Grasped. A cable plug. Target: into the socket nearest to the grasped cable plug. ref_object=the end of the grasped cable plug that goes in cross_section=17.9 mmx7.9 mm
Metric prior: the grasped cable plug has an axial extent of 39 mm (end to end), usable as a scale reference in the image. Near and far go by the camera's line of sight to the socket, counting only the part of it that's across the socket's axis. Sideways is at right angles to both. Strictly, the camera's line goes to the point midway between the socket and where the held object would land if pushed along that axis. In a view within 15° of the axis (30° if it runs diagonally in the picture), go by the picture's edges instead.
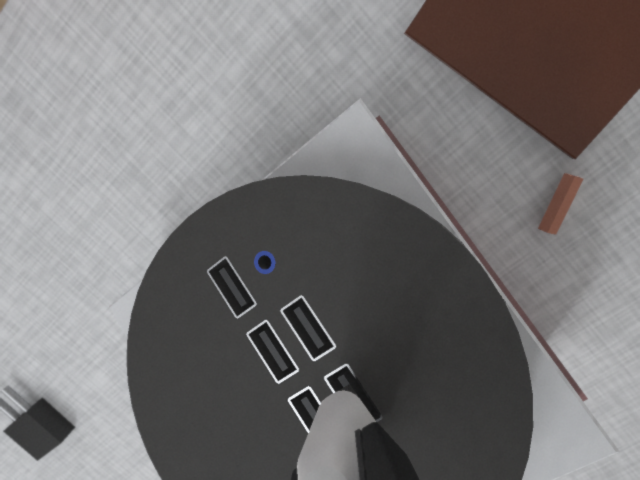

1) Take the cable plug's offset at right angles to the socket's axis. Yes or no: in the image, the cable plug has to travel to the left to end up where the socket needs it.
Yes

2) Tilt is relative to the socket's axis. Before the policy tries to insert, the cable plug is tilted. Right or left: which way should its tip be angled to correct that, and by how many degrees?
Right, 6 degrees

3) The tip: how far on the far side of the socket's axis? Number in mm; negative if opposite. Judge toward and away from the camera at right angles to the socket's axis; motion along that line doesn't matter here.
2

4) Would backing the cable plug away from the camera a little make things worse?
Yes
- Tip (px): (356,415)
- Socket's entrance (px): (352,397)
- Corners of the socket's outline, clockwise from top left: (325,378), (346,365), (380,417), (359,429)
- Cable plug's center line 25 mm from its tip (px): (346,467)
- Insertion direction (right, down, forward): [0.30, -0.06, 0.95]
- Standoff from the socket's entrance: 4 mm
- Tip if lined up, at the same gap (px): (349,403)
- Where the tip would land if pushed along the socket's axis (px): (359,408)
